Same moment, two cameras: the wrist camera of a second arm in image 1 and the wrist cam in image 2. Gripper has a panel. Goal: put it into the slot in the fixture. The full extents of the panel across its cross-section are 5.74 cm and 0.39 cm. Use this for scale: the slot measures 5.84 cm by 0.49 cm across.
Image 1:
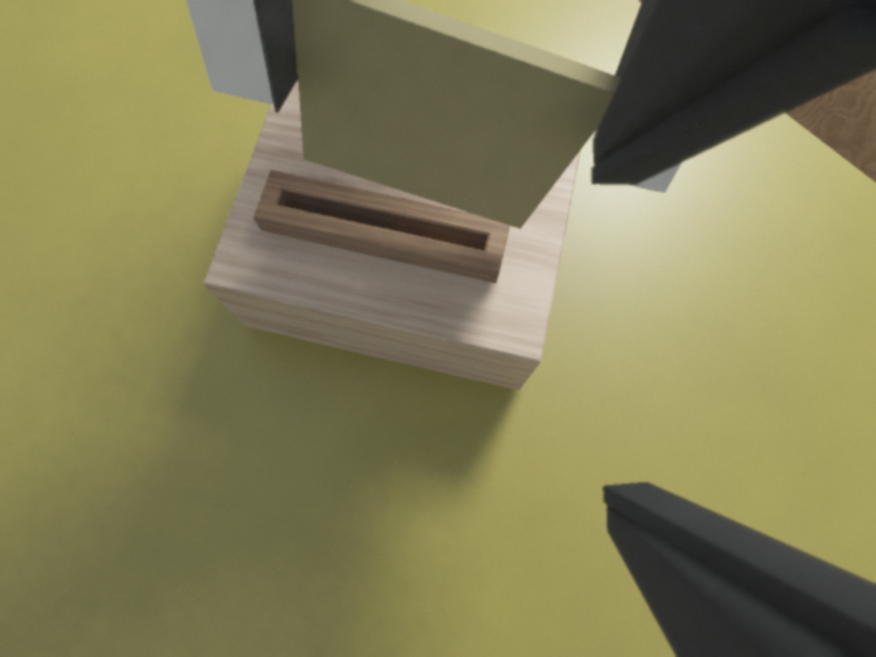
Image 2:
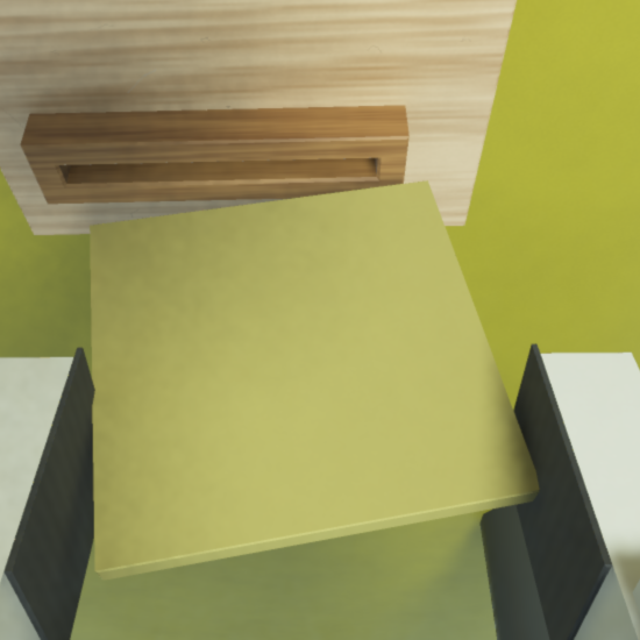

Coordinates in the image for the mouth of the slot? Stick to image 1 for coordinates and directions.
(382,219)
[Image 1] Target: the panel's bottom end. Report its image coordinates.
(415,188)
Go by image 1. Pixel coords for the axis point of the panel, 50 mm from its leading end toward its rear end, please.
(455,57)
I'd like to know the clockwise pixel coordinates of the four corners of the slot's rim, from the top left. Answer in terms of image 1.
(282,188), (488,234), (484,250), (276,204)
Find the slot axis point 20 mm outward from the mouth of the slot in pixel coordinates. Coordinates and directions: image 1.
(376,181)
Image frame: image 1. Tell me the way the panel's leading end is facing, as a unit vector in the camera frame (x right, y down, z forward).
[-0.17, 0.25, 0.95]
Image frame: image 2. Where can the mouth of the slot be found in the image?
(219,173)
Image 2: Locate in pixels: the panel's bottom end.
(263,209)
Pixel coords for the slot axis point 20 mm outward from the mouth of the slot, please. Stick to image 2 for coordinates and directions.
(213,258)
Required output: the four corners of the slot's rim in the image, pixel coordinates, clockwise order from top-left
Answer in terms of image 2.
(58,167), (378,159), (376,178), (66,186)
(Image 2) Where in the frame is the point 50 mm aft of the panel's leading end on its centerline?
(317,487)
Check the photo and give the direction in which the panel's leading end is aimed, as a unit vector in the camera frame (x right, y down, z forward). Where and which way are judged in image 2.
[-0.18, -0.81, 0.56]
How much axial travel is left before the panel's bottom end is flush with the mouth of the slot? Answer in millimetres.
13 mm
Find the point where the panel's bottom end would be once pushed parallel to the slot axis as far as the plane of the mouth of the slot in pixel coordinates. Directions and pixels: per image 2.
(265,155)
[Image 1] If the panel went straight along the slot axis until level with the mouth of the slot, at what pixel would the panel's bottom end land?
(416,212)
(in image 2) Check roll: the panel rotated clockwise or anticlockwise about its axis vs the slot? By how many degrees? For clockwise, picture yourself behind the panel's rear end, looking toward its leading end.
Clockwise, 1°
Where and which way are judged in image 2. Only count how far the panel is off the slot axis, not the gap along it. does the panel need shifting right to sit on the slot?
no
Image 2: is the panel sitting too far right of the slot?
yes
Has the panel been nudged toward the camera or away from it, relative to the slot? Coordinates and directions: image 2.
Toward it
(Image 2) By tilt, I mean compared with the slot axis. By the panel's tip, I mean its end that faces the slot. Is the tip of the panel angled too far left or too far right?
Too far left
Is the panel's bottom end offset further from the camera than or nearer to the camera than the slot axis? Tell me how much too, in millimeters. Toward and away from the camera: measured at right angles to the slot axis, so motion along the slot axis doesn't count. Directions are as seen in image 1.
Further, 1 mm
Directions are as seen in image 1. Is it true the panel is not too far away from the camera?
No
